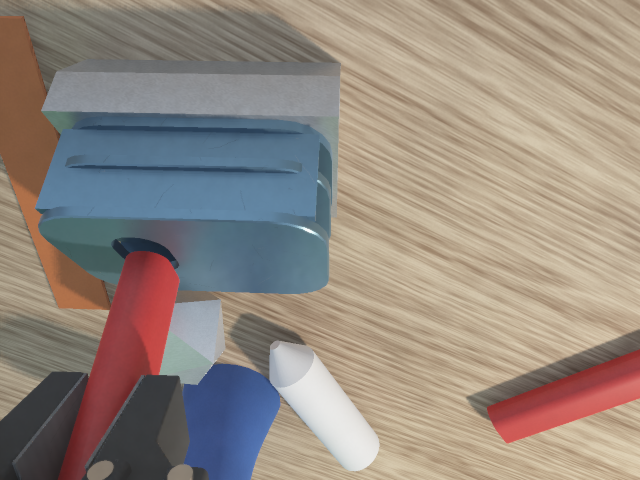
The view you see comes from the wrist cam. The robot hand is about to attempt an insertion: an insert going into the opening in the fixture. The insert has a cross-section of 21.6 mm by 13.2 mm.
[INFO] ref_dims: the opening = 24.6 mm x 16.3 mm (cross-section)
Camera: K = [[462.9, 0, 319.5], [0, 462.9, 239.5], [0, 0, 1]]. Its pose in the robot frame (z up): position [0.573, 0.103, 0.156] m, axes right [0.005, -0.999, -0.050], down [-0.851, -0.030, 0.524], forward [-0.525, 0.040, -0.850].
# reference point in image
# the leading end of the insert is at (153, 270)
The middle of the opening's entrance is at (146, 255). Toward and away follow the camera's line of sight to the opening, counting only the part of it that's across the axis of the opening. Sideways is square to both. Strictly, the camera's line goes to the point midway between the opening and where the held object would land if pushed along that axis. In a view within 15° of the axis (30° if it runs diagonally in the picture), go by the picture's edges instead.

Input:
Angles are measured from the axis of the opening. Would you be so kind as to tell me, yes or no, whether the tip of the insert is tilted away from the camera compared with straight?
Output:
Yes

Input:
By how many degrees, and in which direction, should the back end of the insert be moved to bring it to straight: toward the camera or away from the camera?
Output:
10°, away from the camera

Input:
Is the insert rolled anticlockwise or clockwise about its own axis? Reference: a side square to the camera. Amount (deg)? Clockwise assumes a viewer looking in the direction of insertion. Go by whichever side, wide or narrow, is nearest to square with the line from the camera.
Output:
Anticlockwise, 26 deg

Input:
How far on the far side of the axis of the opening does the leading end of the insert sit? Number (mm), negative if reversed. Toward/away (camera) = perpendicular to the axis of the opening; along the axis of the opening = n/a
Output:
6.3

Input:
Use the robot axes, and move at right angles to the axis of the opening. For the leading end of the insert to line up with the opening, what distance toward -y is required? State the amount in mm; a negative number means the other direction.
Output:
0.0

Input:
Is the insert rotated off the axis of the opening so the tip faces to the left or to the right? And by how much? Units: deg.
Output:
Right, 2 deg

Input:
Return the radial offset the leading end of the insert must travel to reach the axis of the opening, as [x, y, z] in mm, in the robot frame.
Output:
[5.8, 0.0, 3.8]

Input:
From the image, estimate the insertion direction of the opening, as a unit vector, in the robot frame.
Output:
[0.54, 0.00, -0.84]

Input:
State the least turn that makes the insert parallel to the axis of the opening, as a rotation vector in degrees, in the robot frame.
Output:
[-2, -10, -1]

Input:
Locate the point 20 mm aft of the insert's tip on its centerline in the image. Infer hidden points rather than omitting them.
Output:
(137, 331)

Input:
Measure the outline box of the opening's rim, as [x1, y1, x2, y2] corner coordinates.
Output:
[110, 237, 179, 270]

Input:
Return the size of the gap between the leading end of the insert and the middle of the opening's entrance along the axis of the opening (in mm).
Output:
2.0 mm

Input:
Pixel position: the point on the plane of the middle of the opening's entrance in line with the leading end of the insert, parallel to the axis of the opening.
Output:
(154, 264)

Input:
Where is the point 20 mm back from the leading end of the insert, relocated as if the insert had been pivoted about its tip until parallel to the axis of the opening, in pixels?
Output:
(139, 335)
